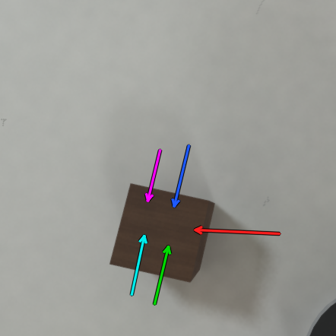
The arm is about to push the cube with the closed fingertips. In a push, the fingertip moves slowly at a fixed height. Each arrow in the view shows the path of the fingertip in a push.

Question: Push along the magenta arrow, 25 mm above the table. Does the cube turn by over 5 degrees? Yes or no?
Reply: Yes
